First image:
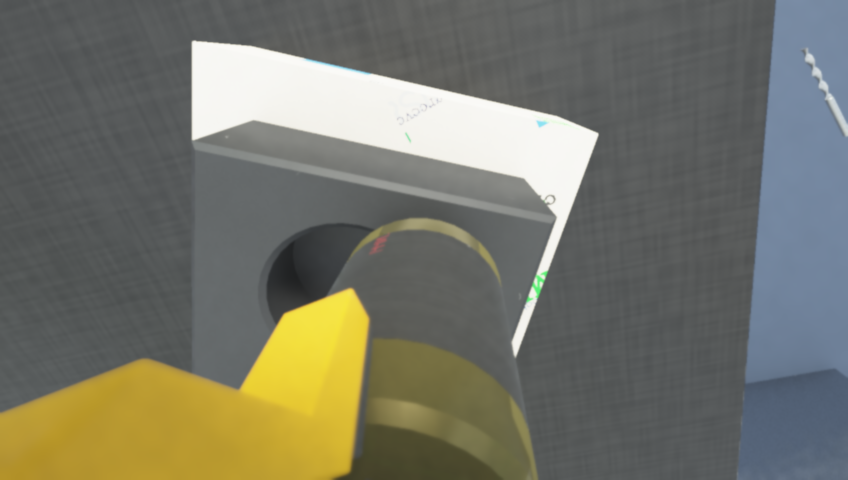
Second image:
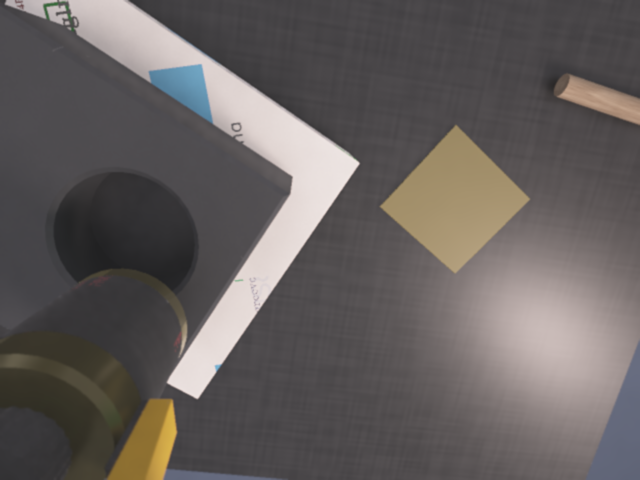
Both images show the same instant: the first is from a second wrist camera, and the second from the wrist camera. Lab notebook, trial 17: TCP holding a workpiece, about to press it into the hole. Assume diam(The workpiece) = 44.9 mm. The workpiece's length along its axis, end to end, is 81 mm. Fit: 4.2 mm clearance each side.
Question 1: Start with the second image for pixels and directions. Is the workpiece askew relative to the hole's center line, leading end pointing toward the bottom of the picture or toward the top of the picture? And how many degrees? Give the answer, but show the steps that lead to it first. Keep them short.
Leading end at (126, 325)
50 mm back along its center line: (61, 402)
If it were straight, that would be at (54, 413)
The difference has a component of 11.1 px toward the top of the picture
At about 3.31 px/mm, that's 11.1 / 3.31 = 3.4 mm
Its rear end leans asin(3.4 / 50) = 4° that way, so its leading end points toward the bottom of the picture
So: 4 degrees down
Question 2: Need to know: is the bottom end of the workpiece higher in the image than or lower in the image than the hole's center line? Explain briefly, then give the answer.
Leading end at (126, 325), hole at (122, 242)
Gap along the axis ≈ 13.0 mm
Pushed straight in, it lands at (138, 310)
Its miss has a component of 68.3 px toward the bottom of the picture
Scale that way ≈ 2.42 px/mm
Offset = 68.3 / 2.42 = 28.2 mm
So: lower
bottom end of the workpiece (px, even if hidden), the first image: (421, 289)
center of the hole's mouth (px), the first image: (345, 304)
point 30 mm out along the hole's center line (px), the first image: (325, 365)
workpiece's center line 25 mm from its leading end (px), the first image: (412, 341)
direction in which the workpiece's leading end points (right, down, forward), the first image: [0.08, -0.38, 0.92]
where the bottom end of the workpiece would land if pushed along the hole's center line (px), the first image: (422, 269)
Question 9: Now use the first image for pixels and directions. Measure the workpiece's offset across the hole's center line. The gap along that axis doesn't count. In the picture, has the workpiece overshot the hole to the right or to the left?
It has overshot to the right.
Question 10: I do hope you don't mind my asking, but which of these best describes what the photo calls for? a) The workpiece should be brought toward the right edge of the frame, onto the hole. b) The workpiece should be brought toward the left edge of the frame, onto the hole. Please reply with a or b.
b
